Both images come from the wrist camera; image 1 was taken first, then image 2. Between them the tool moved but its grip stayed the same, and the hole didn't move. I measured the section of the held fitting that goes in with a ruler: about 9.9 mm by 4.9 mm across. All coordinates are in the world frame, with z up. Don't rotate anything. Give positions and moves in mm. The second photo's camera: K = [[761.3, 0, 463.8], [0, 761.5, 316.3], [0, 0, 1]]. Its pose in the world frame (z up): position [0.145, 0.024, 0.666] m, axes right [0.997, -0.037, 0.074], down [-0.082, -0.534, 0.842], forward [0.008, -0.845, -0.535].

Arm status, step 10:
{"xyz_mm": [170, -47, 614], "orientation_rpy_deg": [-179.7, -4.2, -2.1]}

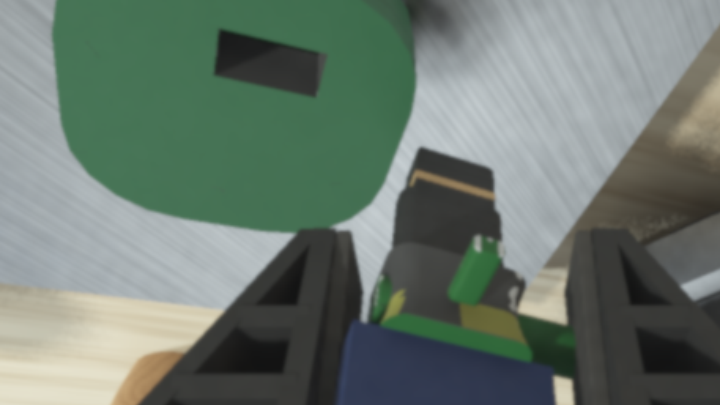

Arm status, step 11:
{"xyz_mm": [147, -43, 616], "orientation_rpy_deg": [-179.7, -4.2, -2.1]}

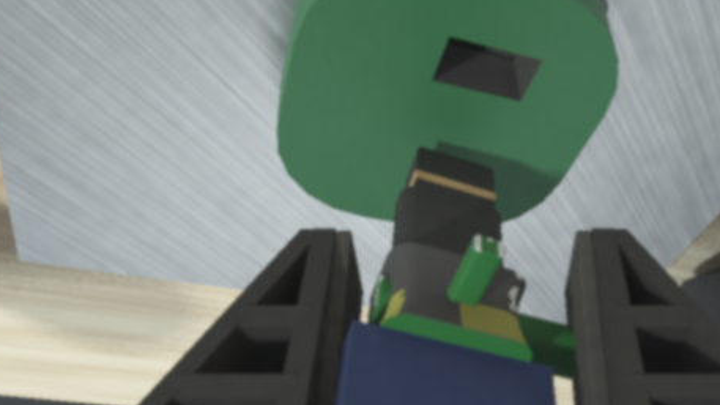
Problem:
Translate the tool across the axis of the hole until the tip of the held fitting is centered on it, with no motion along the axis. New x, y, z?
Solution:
[152, -31, 616]
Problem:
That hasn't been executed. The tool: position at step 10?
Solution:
[170, -47, 614]
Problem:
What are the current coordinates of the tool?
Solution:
[147, -43, 616]
